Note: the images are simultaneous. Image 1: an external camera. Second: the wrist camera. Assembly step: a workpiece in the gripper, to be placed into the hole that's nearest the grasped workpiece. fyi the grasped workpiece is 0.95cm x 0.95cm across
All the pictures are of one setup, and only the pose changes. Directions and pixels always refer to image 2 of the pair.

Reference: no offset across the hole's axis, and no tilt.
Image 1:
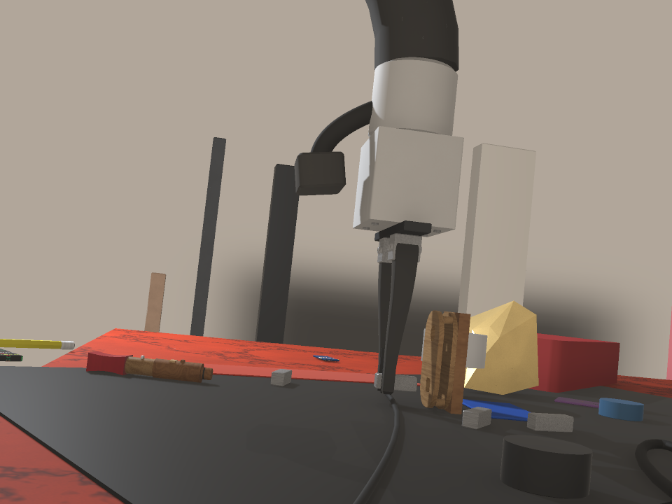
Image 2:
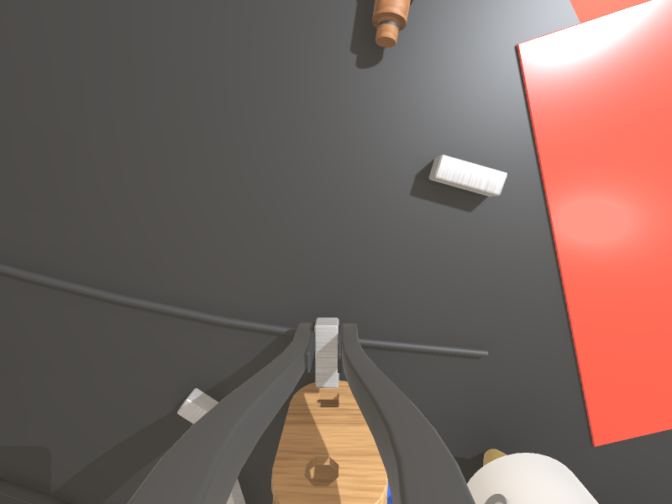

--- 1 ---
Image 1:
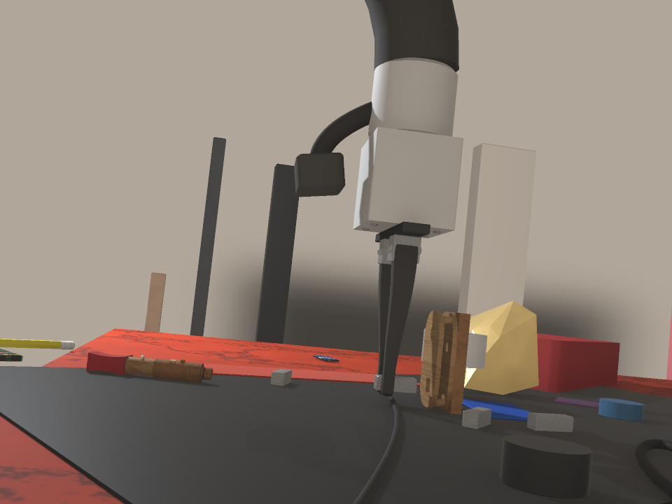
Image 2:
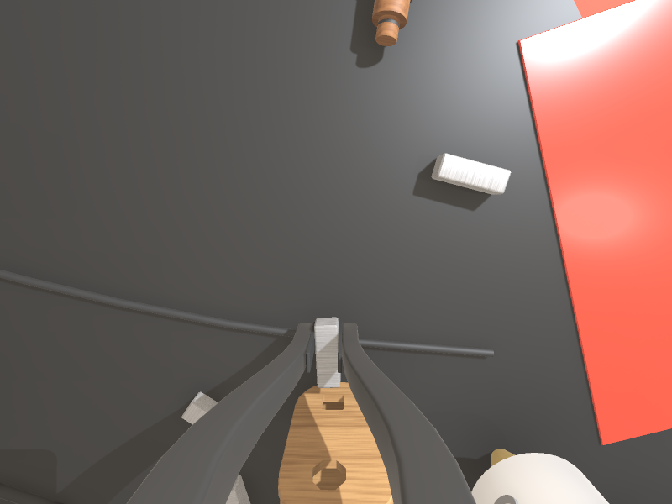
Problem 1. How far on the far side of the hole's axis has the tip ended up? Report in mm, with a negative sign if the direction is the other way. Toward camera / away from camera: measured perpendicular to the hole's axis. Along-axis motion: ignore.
1.0
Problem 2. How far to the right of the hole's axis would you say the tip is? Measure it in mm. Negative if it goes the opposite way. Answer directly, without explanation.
-1.3
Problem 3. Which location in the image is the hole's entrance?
(333, 402)
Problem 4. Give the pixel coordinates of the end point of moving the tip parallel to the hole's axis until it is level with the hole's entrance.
(329, 400)
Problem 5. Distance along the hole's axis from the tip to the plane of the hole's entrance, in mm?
8.8 mm

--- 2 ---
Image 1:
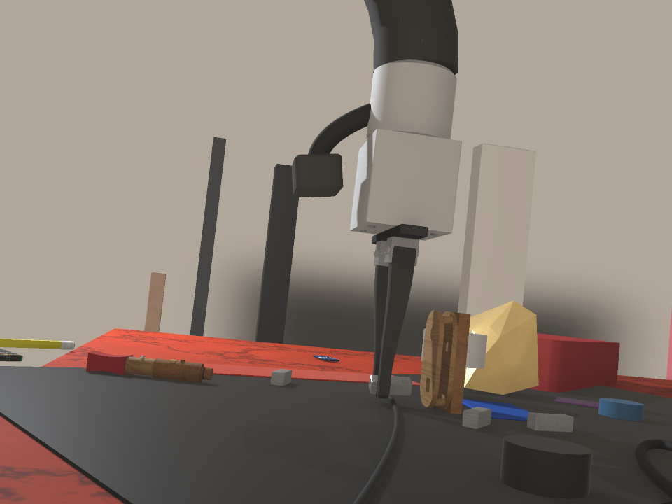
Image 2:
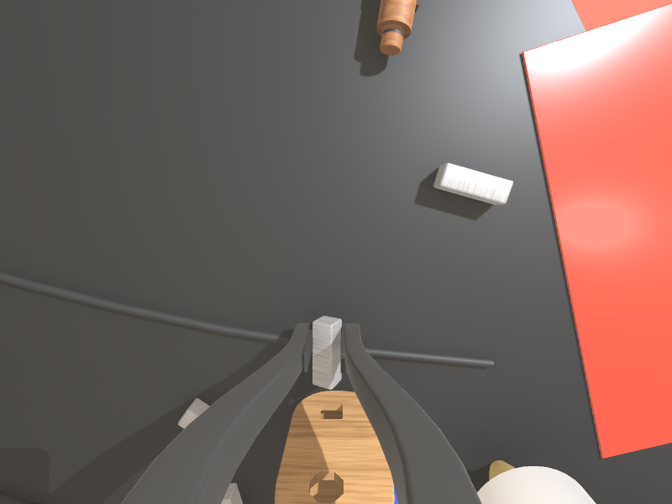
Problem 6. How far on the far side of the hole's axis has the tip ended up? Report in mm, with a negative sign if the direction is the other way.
1.7
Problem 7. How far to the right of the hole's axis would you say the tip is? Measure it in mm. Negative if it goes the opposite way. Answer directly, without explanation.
-1.7
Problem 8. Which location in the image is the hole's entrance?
(331, 411)
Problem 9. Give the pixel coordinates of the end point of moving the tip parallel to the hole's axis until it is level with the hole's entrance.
(327, 408)
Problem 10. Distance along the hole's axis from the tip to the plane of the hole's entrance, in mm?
12.1 mm

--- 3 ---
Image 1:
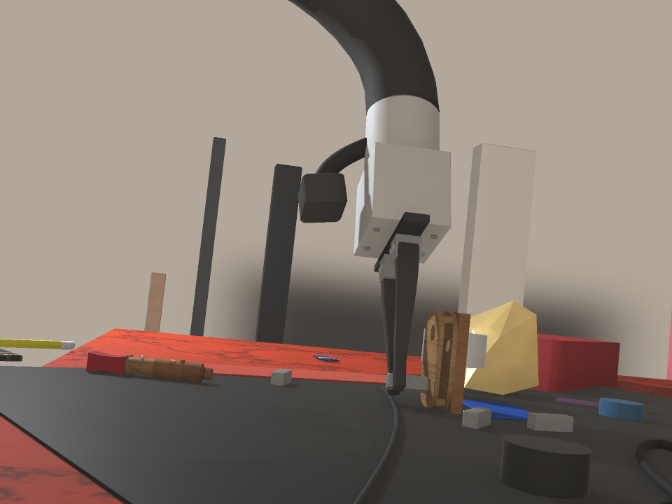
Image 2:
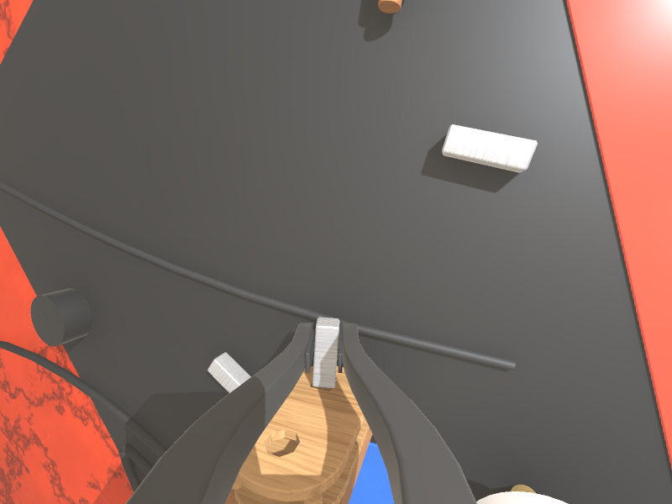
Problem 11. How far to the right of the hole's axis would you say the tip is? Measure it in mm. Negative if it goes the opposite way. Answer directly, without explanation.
-0.1
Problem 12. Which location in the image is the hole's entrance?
(324, 382)
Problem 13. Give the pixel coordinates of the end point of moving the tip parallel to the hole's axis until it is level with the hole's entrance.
(324, 382)
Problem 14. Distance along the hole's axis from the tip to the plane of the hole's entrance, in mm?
0.5 mm
